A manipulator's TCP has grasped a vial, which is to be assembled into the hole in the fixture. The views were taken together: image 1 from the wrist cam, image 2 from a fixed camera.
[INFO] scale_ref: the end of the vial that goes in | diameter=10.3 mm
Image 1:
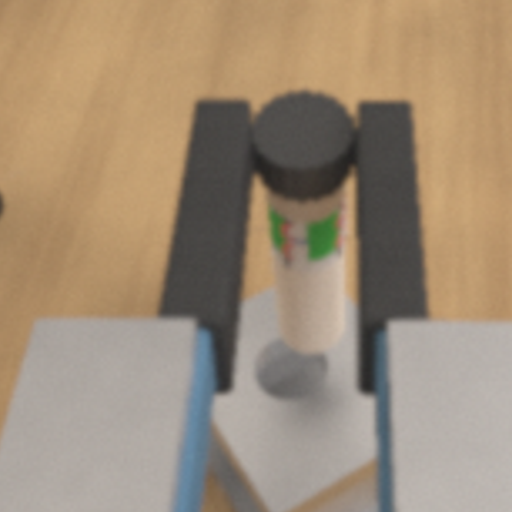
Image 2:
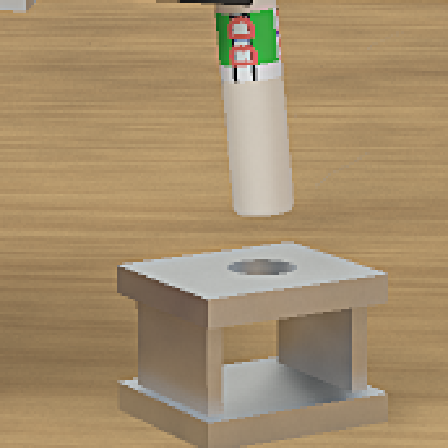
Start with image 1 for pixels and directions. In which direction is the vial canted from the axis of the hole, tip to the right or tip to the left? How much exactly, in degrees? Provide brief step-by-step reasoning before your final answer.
Tip at [311, 326]
30 mm back along its center line: [306, 210]
If it were straight, that would be at [308, 195]
The difference has a component of 2.3 px to the left
At about 7.44 px/mm, that's 2.3 / 7.44 = 0.3 mm
Its back end leans asin(0.3 / 30) = 1° that way, so its tip points to the right
Final answer: Right, 1°

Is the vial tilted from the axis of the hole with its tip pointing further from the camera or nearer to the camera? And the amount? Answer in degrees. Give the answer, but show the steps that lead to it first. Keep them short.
If it were straight, the vial would be seen about 35° from end-on
It's seen about 30° from end-on
Its back end leans 35 - 30 = 5° nearer to the camera, so its tip points further from the camera
Final answer: Further, 5°

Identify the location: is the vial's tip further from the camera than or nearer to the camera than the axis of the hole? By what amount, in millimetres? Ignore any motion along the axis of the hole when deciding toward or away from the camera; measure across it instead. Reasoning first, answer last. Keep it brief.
Image 1: tip at [311, 326], hole at [290, 367]
Image 2: tip at [264, 210], hole at [261, 267]
Let g be the gap along the axis, d the offset away from image 1's camera, and s the offset to the right in image 1
s ≈ 3.5 mm
In image 1 it looks 5.9 mm out along the axis: 0.55 g + 0.84 d - 0.02 s = 5.9
In image 2 it looks 9.5 mm out along the axis: 0.98 g + 0.01 d - 0.22 s = 9.5
Solving: g = 10.5 mm, d = 0.2 mm
Final answer: Further, 0.2 mm
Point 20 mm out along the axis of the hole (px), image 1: [287, 291]
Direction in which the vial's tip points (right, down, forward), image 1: [0.00, 0.69, 0.73]
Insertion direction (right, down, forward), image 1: [0.00, 0.75, 0.67]
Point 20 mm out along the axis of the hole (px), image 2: [261, 151]
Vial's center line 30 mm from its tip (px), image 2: [248, 34]
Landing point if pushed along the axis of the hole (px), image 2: [264, 272]
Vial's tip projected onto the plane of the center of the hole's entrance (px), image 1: [312, 365]

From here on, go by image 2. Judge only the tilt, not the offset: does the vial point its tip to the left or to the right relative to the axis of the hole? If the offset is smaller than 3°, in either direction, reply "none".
Right
